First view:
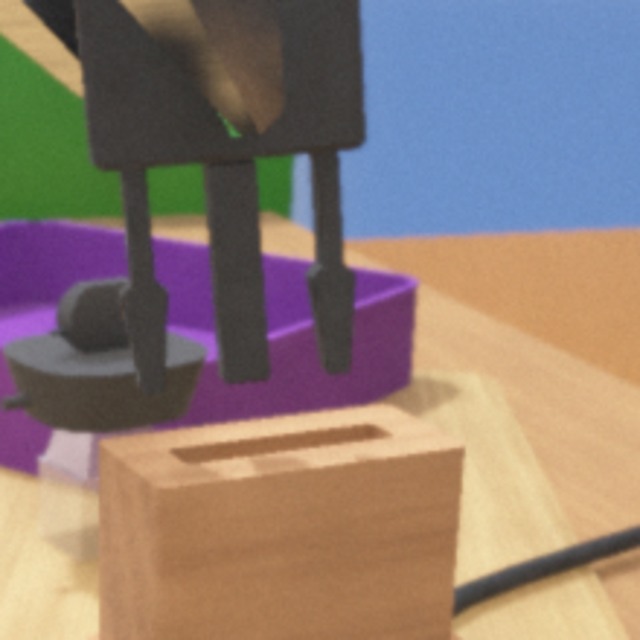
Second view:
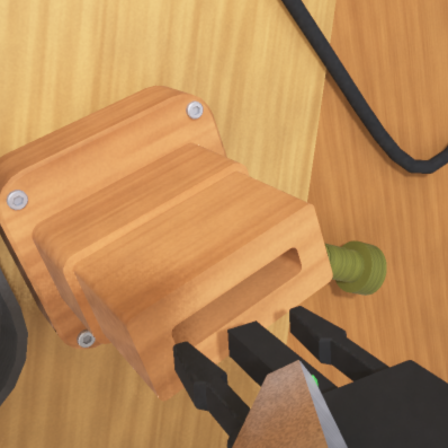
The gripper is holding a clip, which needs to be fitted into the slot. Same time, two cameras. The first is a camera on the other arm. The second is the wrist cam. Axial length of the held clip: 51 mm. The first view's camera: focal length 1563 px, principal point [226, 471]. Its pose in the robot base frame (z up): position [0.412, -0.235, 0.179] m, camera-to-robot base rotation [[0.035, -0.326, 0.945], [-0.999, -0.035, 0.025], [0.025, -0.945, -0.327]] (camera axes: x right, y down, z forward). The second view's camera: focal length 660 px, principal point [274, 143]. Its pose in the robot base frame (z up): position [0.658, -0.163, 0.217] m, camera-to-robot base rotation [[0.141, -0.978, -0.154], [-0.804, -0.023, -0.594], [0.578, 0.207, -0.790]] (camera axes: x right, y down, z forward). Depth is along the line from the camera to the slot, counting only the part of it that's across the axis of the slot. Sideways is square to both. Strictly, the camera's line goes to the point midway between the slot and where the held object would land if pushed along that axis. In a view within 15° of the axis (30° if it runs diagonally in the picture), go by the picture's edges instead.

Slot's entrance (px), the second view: [240, 298]
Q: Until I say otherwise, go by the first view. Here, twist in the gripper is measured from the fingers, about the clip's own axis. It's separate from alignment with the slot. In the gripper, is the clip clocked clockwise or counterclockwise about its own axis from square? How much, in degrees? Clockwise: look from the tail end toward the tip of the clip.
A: Clockwise, 32°
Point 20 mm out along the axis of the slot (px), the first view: [289, 292]
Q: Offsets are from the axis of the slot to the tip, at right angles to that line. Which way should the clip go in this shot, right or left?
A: It should go right.
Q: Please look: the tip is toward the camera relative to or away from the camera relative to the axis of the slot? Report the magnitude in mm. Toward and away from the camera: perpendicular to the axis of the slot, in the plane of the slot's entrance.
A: Toward, 3 mm
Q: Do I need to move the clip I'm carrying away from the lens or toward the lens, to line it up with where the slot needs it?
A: I need to move it away from the lens.
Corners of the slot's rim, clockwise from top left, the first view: [164, 449], [371, 422], [398, 436], [186, 465]
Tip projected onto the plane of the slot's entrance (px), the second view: [215, 316]
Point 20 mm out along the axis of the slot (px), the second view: [301, 342]
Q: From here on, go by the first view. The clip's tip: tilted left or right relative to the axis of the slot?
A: Right
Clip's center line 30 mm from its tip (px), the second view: [335, 421]
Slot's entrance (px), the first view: [283, 442]
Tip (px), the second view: [241, 337]
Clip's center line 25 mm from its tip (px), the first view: [230, 180]
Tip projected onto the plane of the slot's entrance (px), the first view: [242, 448]
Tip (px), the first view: [244, 379]
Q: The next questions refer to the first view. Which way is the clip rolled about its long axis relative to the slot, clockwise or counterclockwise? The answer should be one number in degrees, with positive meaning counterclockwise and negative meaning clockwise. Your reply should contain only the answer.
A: -17
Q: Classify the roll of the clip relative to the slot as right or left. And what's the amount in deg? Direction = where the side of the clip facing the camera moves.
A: Left, 17°
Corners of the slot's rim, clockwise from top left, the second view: [169, 329], [295, 244], [303, 270], [180, 356]
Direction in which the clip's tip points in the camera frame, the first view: [0.07, 0.96, 0.28]
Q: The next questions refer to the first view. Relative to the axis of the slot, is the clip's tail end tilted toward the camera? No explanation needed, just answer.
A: No
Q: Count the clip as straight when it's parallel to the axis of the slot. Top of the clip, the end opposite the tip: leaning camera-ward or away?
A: Away
